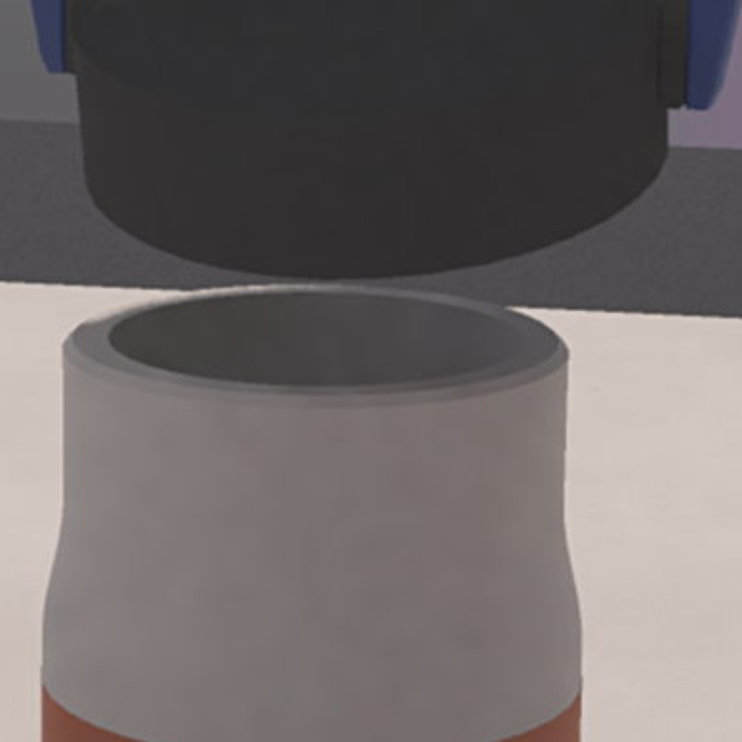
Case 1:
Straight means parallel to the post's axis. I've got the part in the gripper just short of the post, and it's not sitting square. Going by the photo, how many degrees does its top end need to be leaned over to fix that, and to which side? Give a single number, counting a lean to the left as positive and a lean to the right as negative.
-4°
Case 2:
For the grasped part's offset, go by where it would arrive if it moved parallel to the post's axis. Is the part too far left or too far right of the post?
right
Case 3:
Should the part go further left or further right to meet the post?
left
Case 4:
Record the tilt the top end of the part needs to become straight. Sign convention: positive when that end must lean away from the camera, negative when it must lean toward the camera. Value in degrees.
14°
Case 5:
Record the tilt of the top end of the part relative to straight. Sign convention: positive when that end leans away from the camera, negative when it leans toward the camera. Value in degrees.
-14°
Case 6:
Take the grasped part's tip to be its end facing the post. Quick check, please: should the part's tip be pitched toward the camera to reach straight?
Yes
